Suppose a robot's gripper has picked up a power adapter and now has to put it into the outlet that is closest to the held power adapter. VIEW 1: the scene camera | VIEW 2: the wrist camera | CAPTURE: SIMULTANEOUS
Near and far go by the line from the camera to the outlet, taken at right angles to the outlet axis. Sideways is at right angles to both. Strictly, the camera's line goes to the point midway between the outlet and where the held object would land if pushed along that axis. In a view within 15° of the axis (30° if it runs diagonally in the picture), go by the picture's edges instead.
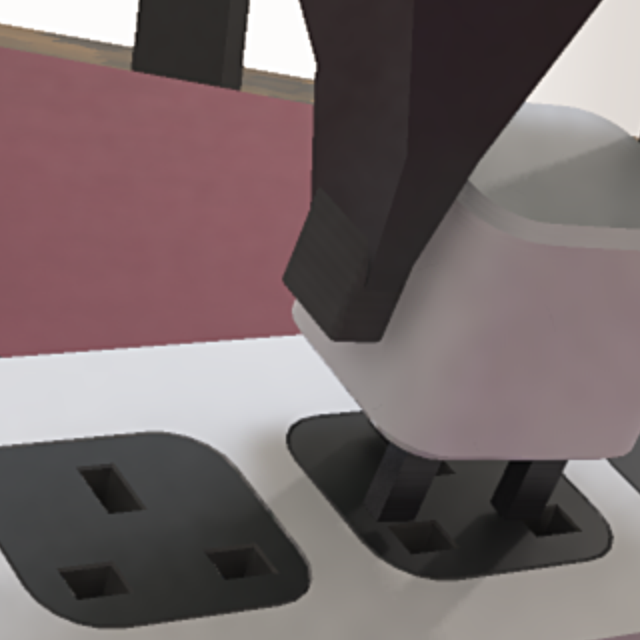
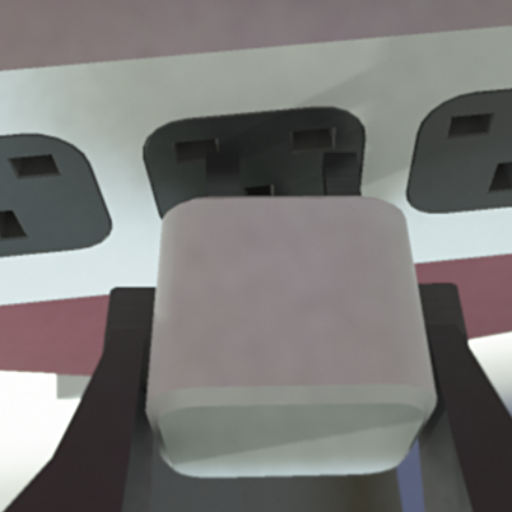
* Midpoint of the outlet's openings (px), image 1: [448, 486]
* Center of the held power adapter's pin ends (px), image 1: [417, 471]
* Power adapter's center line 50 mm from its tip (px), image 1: [553, 173]
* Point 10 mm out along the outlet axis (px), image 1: [470, 430]
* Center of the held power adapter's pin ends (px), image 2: [279, 188]
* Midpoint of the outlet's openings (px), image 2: [257, 178]
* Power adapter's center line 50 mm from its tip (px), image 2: [289, 432]
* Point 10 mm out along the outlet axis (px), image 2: [262, 218]
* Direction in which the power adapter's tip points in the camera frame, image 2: [-0.03, -0.81, 0.58]
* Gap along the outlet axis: 1 mm
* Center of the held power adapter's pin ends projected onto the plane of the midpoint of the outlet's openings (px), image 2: [279, 184]
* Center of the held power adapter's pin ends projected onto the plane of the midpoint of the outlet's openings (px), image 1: [414, 477]
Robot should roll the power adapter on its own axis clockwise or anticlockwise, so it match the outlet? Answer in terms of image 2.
anticlockwise
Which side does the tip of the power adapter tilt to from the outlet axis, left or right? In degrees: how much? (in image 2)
Right, 4°
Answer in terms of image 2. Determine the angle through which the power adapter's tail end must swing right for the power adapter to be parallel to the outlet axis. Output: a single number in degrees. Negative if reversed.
+4
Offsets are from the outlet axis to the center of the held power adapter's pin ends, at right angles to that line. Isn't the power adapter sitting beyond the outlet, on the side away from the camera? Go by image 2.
Yes
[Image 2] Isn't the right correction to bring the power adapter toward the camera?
Yes
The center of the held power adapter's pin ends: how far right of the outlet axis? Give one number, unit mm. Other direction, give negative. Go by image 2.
+4
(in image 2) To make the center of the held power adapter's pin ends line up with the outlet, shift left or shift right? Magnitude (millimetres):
Left, 4 mm
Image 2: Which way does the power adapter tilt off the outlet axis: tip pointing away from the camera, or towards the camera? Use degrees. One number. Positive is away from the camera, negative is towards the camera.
0
